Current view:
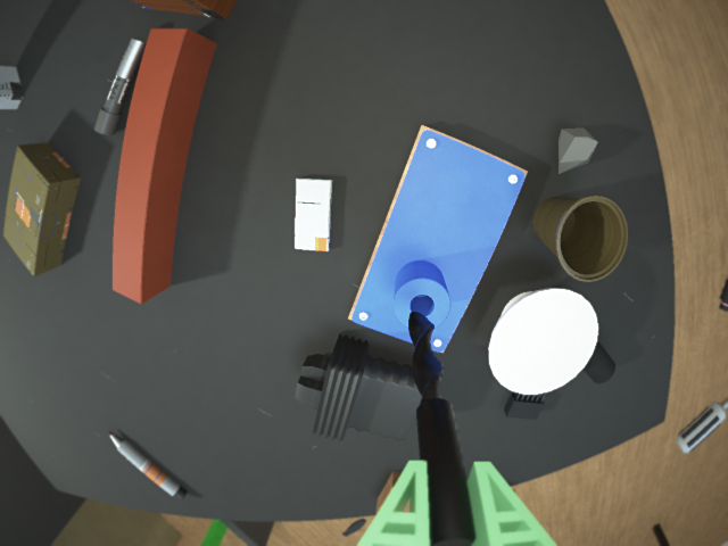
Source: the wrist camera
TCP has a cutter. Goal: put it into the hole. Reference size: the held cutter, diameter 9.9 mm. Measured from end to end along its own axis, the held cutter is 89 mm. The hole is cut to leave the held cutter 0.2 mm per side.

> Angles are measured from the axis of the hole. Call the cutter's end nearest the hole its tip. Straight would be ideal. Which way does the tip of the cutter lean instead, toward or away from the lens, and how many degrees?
Toward the lens, 4°

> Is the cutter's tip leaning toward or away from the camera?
It's leaning toward the camera.

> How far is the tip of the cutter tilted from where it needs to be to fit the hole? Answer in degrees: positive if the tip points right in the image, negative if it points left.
-2°

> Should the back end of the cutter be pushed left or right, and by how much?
Left, 2°

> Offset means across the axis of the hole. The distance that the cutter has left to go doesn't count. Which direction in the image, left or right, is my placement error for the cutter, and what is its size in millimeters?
Left, 1 mm

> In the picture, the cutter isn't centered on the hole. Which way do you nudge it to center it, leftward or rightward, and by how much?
Rightward, 1 mm

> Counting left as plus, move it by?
-1 mm
